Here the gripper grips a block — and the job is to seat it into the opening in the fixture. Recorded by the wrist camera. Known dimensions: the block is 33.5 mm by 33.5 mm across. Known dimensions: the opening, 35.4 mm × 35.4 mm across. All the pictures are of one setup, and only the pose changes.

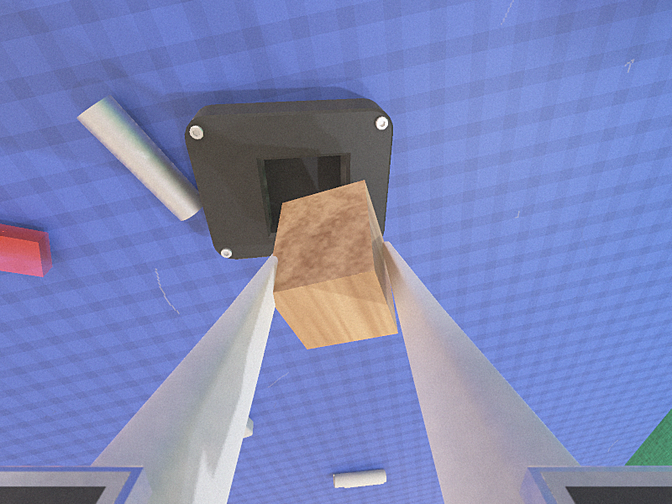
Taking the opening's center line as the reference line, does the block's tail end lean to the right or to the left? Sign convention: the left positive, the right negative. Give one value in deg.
9
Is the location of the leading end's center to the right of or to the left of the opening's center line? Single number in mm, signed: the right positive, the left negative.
10
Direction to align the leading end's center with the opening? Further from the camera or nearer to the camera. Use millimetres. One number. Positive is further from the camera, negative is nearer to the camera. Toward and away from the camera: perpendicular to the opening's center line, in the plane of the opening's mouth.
-7

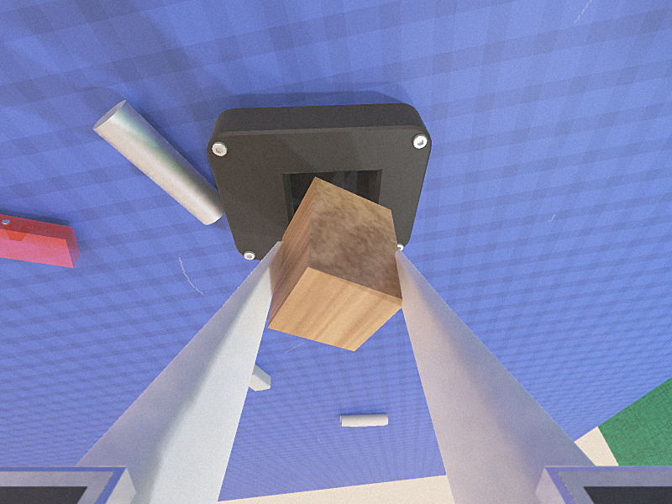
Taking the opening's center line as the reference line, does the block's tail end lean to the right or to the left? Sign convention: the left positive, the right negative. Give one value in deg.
4
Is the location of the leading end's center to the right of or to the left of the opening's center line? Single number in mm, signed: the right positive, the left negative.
0
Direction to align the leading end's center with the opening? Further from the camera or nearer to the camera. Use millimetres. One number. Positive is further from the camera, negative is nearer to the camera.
-3

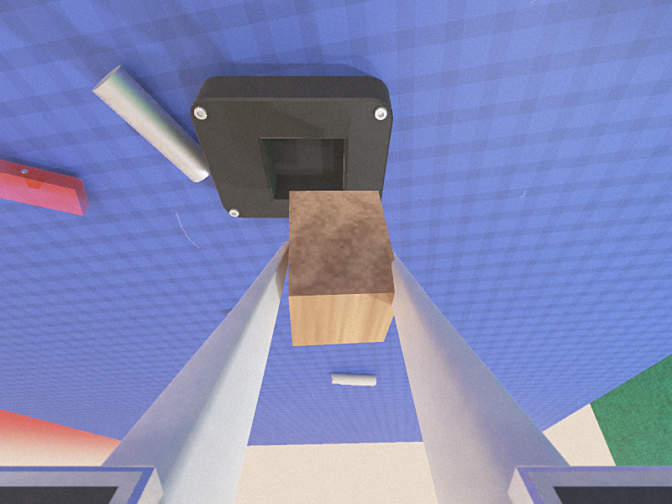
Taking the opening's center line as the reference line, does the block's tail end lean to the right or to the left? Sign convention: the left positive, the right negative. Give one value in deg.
-5
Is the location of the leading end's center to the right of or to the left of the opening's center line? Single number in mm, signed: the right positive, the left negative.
12

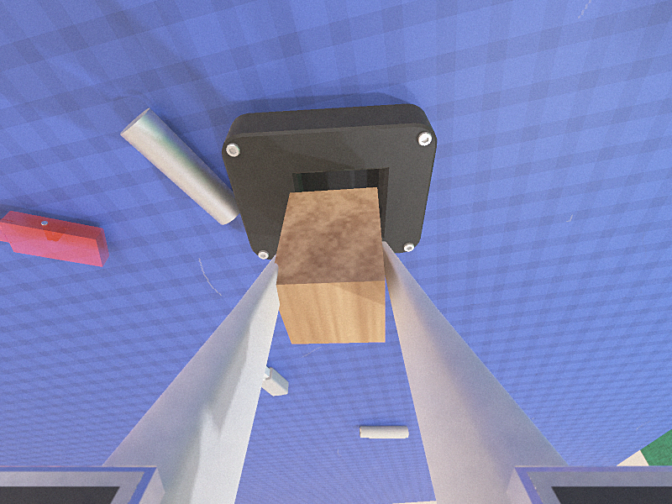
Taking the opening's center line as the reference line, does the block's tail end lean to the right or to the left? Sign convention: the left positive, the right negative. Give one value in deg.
3
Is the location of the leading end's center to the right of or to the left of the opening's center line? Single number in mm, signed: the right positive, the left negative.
-2
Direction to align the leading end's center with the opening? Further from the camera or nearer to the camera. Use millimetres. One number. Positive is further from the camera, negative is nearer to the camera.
0

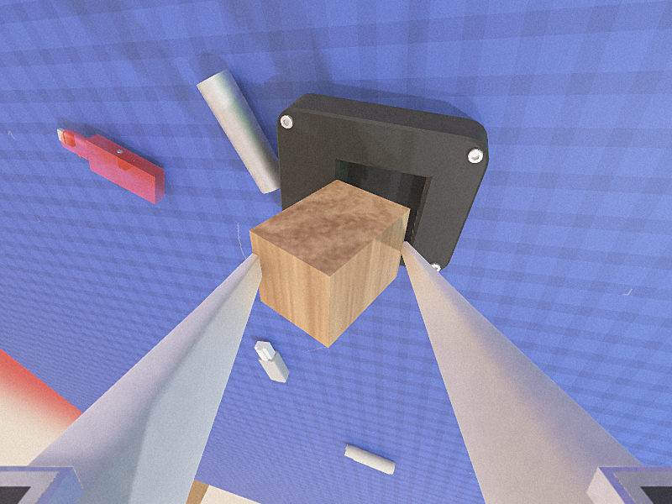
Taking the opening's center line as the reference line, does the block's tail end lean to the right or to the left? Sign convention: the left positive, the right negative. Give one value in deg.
22
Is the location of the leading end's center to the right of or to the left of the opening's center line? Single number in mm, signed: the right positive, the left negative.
0
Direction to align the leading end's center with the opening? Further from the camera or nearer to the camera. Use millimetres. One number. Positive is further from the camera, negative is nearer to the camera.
-4

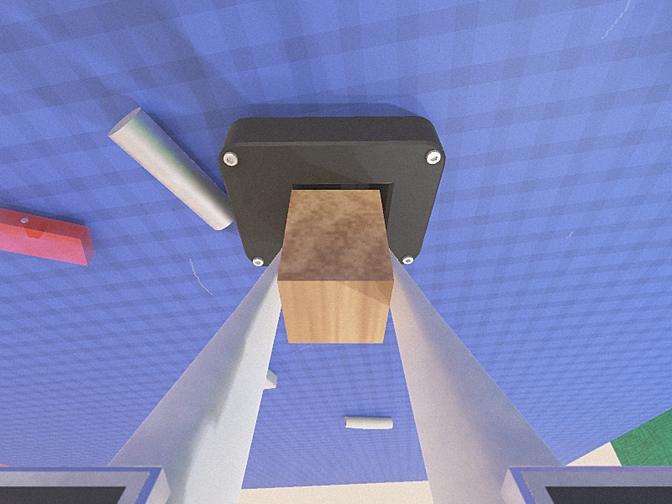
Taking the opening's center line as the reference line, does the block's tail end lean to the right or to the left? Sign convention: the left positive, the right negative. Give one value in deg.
1
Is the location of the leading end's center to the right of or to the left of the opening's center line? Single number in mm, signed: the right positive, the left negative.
-3
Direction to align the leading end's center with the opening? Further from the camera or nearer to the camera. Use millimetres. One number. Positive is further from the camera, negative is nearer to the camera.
0

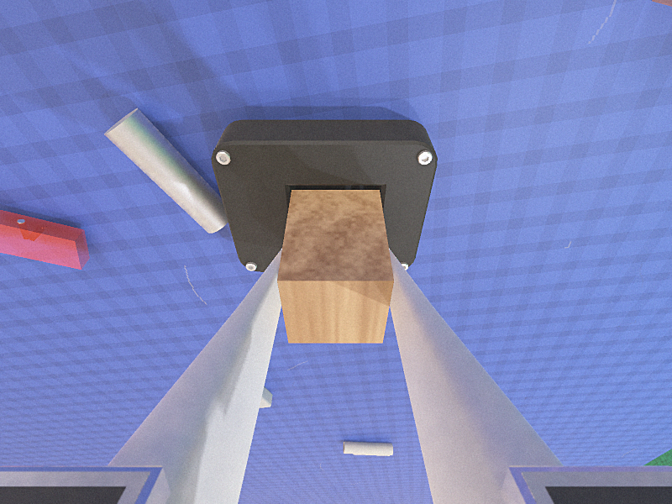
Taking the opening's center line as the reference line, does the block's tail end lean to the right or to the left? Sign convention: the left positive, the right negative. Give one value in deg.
0
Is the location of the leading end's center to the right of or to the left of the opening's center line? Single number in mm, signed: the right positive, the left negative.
0
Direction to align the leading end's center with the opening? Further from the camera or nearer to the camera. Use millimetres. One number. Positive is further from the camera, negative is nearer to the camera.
0

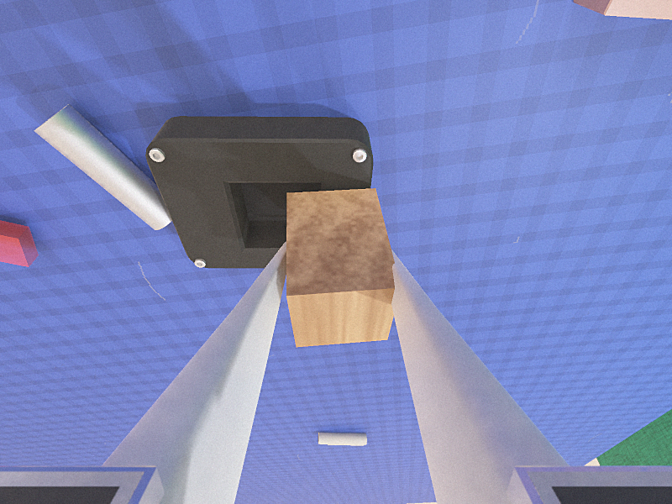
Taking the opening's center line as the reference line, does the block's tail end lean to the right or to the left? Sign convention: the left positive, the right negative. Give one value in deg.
-4
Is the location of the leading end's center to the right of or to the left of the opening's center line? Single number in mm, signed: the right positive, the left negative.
22
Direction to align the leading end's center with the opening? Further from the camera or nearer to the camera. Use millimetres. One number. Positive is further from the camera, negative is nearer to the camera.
3
